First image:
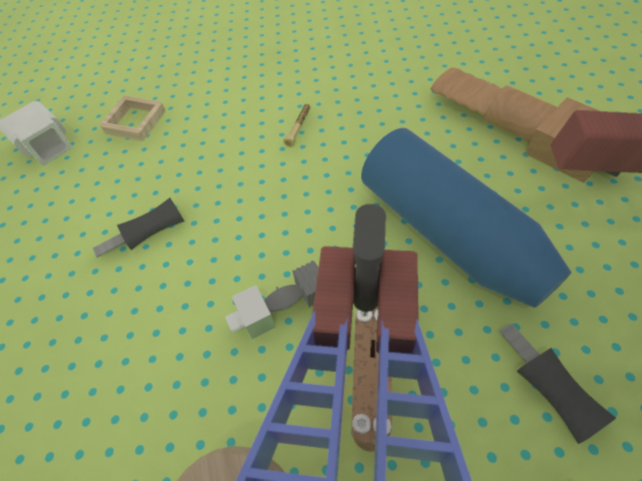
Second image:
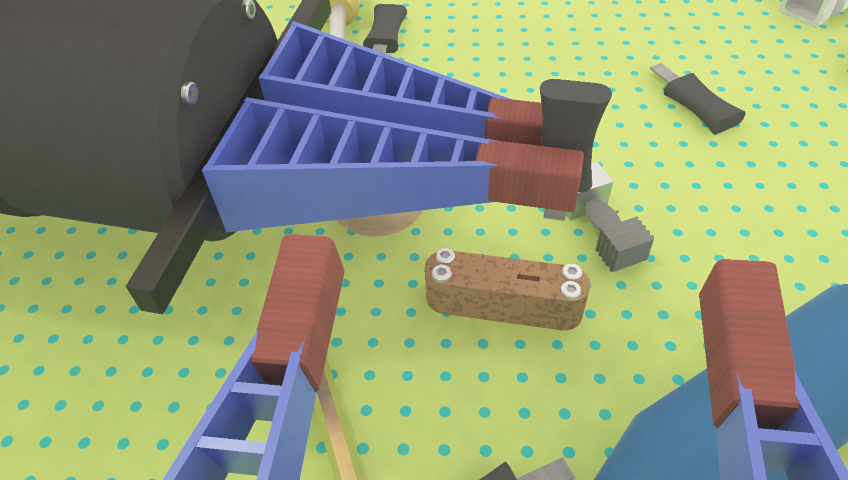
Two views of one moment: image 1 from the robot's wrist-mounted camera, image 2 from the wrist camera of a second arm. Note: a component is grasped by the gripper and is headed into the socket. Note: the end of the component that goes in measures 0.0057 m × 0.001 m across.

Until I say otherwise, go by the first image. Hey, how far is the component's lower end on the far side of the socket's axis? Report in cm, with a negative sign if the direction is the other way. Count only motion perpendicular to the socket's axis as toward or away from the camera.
+0.44
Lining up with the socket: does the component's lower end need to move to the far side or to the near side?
Near side
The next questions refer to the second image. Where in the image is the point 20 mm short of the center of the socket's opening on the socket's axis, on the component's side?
[534, 232]
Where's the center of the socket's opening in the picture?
[528, 277]
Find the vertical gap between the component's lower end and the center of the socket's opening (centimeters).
2.27 cm
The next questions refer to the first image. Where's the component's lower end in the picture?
[365, 307]
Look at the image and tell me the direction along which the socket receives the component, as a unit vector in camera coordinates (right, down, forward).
[0.09, 0.55, 0.83]
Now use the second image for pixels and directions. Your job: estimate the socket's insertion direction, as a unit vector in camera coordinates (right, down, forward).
[0.04, 0.64, 0.77]
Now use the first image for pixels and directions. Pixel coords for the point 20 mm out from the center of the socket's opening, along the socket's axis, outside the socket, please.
[375, 326]
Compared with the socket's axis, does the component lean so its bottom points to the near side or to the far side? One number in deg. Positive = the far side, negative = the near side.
0.0
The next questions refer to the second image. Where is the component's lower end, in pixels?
[554, 218]
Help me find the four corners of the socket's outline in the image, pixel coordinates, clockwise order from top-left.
[517, 273], [539, 276], [539, 281], [516, 278]
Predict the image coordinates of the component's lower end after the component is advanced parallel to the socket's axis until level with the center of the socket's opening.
[545, 270]
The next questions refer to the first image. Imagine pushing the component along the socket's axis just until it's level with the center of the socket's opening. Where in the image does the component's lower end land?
[363, 335]
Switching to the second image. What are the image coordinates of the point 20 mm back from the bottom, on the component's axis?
[563, 162]
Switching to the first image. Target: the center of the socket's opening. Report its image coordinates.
[372, 348]
